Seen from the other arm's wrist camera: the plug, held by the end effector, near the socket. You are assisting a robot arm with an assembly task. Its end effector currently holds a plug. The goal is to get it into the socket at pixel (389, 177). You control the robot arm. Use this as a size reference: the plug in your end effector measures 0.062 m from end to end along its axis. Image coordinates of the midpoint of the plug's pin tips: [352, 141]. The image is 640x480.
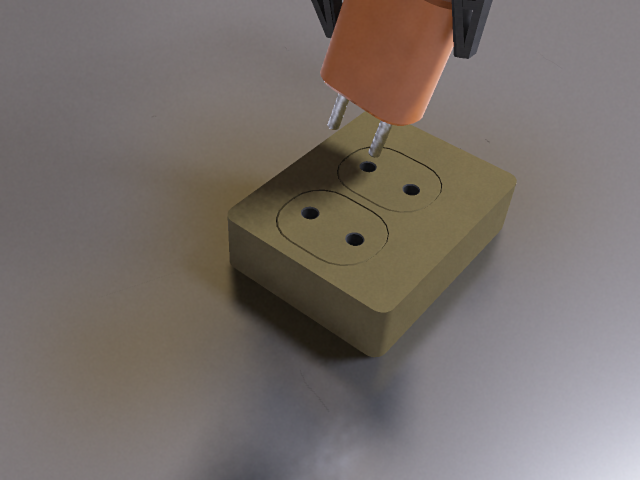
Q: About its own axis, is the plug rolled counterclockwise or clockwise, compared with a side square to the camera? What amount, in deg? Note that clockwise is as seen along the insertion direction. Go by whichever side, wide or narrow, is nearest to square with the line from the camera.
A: Clockwise, 25.0 deg
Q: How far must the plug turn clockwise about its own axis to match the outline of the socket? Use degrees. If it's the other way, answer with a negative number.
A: 0.0
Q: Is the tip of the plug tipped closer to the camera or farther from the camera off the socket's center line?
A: Closer
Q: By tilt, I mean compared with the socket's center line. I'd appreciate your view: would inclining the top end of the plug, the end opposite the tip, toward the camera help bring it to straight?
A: Yes
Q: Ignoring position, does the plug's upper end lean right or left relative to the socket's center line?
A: Right
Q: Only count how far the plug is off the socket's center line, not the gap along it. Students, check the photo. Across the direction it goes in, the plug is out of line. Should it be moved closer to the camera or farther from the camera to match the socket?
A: Closer
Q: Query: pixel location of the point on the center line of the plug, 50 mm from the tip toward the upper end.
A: [402, 12]
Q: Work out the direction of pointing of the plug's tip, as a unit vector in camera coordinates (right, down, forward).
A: [-0.29, 0.74, 0.61]
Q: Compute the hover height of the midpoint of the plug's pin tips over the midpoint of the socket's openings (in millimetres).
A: 9 mm
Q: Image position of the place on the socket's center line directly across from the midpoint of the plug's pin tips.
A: [392, 158]
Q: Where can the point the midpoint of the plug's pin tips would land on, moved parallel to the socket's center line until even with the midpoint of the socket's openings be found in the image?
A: [351, 160]
